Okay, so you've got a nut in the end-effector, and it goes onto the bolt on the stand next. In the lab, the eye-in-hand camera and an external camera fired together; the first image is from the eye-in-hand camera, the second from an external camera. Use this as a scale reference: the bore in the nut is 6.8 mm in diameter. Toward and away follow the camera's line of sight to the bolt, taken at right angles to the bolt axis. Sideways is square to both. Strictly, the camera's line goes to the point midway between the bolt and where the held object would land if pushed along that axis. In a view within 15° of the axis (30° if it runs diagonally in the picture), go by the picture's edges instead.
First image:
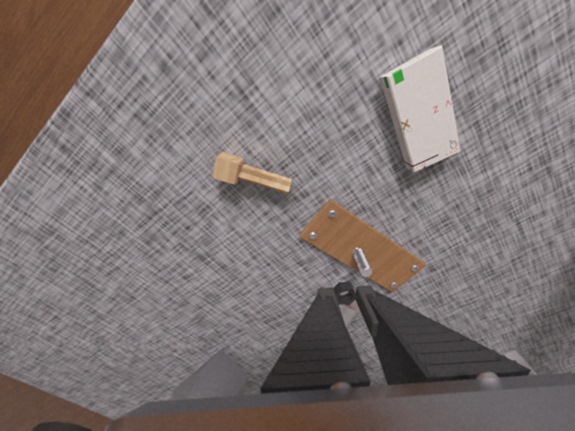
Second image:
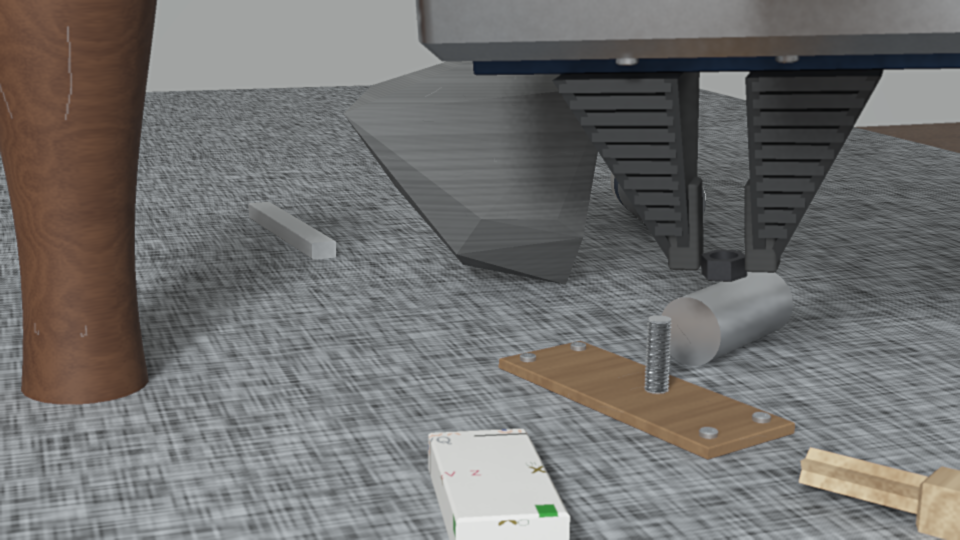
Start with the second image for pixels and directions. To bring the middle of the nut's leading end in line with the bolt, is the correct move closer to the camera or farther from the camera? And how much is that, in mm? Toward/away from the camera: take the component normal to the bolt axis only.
Farther, 3.4 mm

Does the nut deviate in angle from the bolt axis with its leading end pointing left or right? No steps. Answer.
Right

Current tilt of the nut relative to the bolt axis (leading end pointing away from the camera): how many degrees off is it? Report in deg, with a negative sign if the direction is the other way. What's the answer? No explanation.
+3

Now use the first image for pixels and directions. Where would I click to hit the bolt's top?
[366, 272]

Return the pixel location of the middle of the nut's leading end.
[342, 289]

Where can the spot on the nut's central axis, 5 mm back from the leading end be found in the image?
[345, 297]

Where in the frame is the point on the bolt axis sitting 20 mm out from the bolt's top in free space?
[379, 303]

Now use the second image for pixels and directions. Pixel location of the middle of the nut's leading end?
[724, 275]

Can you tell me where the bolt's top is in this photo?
[659, 318]

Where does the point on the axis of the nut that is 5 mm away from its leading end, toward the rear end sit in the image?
[723, 255]

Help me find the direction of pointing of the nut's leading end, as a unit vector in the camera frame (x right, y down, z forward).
[0.06, 0.96, 0.29]

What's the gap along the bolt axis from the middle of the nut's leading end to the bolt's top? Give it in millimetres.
12.4 mm

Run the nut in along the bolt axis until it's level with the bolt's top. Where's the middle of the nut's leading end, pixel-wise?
[721, 325]

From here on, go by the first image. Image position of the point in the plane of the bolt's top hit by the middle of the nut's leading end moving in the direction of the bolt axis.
[338, 271]
